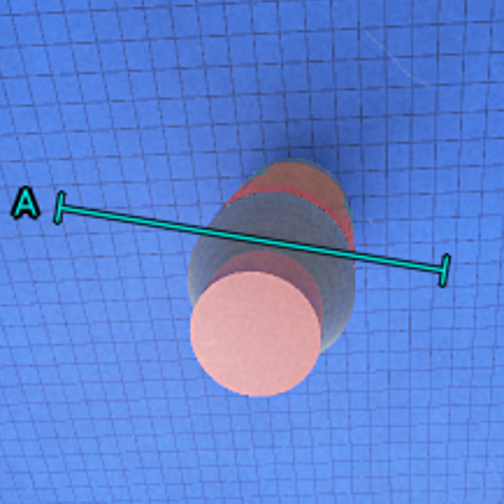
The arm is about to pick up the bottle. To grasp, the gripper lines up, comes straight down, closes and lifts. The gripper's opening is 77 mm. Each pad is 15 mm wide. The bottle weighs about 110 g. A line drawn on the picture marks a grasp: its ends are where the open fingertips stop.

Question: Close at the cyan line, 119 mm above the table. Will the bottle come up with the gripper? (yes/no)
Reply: no
